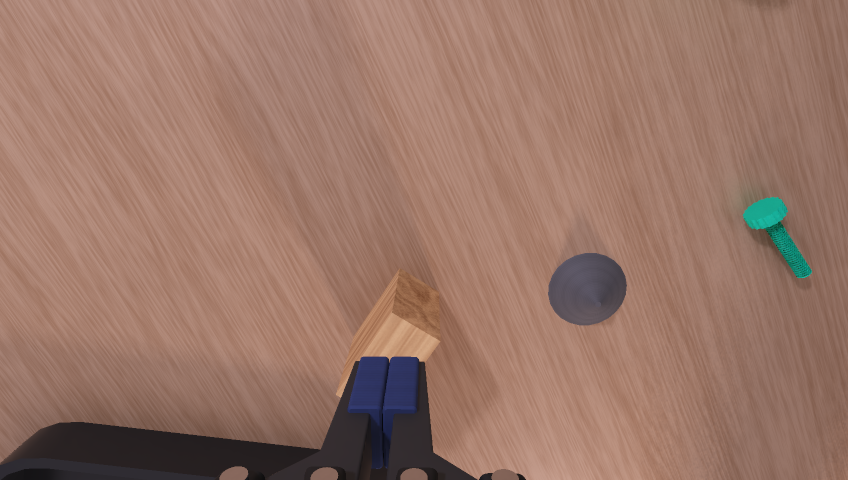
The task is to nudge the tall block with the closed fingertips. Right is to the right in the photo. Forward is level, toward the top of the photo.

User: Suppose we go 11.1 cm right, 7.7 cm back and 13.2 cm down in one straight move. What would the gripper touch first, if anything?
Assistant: Nothing
